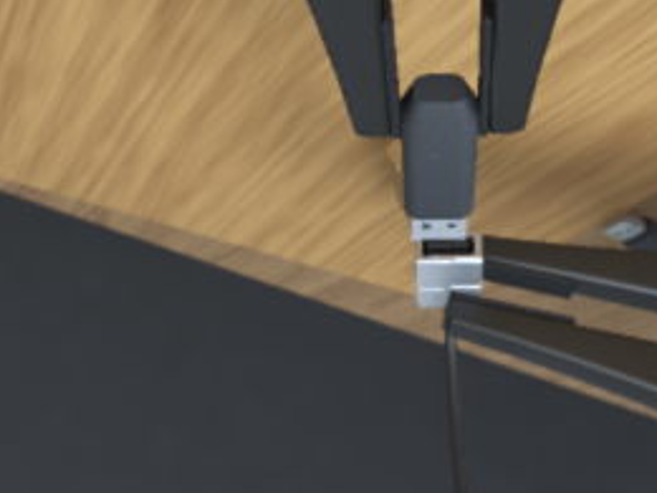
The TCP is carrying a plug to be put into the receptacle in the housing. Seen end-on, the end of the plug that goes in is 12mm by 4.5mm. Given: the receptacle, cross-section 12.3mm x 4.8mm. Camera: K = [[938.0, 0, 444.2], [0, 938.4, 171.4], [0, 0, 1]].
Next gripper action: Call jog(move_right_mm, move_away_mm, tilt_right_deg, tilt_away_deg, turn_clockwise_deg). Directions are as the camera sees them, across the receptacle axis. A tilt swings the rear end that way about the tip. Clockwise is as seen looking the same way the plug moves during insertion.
jog(2.0, 2.8, -1, -1, 0)

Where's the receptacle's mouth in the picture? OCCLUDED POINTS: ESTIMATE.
(448, 246)

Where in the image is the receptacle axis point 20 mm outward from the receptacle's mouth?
(447, 199)

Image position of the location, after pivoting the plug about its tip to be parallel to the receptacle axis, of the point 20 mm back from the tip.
(436, 180)

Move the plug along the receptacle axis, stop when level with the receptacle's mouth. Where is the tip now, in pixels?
(439, 257)

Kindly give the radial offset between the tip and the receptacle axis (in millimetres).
3.5
